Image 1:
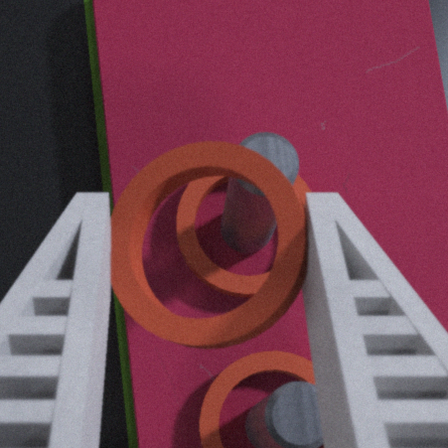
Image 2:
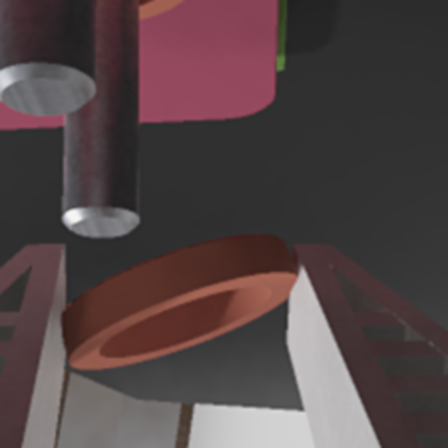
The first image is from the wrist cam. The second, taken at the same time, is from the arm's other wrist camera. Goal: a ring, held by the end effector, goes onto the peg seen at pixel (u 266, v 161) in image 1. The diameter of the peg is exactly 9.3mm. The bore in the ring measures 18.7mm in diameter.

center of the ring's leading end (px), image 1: (212, 248)
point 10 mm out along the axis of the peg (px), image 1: (273, 138)
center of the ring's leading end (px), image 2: (171, 285)
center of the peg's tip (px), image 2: (101, 227)
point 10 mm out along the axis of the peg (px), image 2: (100, 308)
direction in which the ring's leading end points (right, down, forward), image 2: [-0.32, -0.90, 0.29]
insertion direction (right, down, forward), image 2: [0.00, -0.95, 0.31]
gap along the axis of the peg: 11.5 mm
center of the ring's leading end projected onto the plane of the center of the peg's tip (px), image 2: (170, 181)
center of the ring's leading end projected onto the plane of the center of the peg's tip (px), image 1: (209, 267)
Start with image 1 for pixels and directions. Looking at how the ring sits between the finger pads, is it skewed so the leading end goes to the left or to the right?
right
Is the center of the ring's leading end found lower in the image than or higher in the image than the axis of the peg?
lower
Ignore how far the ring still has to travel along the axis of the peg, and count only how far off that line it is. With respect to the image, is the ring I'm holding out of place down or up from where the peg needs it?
down
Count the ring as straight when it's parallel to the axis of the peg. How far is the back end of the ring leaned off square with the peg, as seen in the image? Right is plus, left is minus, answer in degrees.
-19°
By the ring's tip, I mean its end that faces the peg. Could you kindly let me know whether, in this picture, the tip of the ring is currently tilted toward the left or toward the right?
The tip is tilted toward the right.
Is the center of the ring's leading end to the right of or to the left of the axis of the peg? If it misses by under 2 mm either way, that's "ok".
left
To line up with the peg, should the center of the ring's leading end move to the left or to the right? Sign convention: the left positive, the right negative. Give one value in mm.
-8.0
